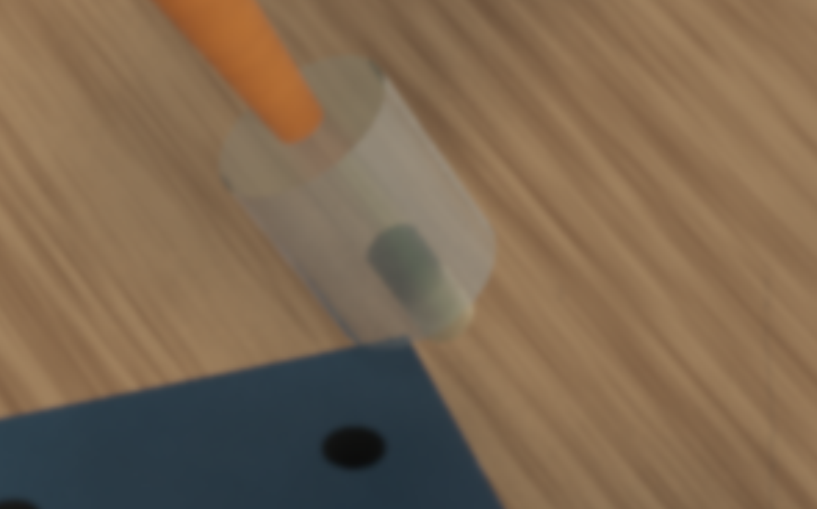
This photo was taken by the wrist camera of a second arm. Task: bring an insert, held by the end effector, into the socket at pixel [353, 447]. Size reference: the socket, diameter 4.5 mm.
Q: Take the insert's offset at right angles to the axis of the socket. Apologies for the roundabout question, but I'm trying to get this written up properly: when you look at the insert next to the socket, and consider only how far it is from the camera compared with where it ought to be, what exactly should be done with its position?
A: Move it closer to the camera
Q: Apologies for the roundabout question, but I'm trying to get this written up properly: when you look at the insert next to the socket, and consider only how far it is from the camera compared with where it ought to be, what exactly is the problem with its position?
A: It's too far from the camera
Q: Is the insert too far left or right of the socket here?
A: right
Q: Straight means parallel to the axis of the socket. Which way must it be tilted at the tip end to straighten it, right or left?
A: left
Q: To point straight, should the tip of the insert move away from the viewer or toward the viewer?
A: toward
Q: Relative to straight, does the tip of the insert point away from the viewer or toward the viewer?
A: away
